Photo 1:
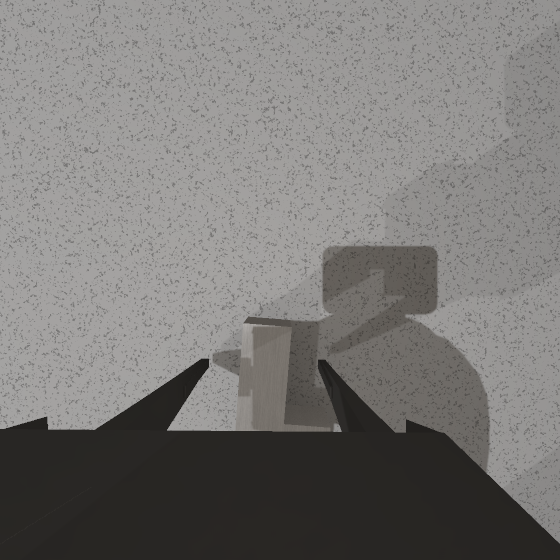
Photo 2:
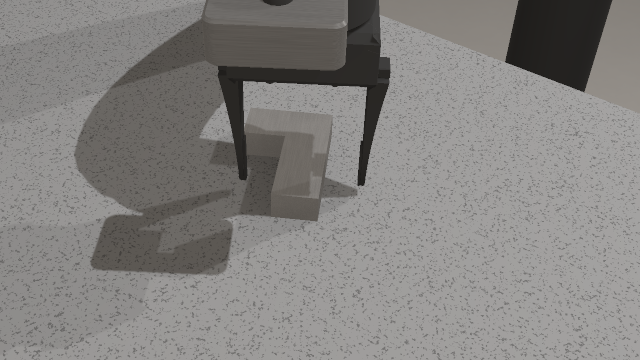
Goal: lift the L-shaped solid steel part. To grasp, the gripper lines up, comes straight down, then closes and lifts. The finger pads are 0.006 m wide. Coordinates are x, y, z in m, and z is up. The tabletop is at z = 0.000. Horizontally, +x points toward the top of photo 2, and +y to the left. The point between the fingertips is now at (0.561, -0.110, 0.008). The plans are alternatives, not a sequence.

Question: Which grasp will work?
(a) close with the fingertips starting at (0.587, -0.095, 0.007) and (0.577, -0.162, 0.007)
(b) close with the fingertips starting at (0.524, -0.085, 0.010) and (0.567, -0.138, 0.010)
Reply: (a)

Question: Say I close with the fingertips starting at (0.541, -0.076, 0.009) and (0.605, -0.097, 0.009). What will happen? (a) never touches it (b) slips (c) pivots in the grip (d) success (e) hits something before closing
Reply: e

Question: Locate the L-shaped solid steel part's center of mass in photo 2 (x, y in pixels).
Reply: (294, 155)

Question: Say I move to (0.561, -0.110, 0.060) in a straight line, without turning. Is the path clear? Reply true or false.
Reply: true

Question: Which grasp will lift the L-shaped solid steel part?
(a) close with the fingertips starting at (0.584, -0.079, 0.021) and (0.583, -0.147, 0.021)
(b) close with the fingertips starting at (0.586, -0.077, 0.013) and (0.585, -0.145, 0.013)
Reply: (b)

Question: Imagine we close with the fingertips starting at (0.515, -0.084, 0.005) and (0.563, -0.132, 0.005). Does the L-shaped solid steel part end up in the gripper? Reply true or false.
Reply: false

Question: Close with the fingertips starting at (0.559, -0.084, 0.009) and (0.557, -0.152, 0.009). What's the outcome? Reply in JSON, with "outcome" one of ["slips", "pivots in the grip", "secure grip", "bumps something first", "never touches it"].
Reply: {"outcome": "secure grip"}

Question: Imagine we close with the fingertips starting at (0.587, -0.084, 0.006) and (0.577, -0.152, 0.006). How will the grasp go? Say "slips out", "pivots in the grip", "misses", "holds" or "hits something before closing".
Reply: holds

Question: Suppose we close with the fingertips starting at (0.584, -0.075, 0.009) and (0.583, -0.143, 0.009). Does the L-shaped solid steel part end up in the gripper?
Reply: Yes.

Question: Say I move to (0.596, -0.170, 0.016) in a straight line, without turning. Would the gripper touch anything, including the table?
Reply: Yes.

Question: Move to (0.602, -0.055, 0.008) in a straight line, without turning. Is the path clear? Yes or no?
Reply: No

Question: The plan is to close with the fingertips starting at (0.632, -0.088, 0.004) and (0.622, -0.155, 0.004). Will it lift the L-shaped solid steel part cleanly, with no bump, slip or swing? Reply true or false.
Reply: false

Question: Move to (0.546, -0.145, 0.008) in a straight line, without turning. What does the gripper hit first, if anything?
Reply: The L-shaped solid steel part

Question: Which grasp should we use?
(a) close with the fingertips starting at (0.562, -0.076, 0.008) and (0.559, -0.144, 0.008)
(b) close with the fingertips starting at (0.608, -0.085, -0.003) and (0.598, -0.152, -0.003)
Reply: (a)
